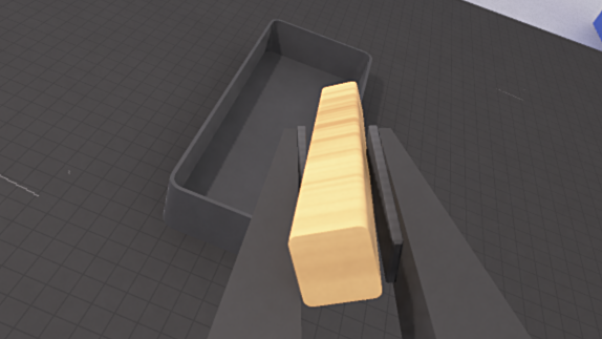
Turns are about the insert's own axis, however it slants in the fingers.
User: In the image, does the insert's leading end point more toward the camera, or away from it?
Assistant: Away
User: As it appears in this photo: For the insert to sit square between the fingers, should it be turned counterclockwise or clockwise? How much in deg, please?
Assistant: Clockwise, 14 deg
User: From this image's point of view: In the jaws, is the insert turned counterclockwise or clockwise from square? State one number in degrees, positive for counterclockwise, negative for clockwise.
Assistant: 14
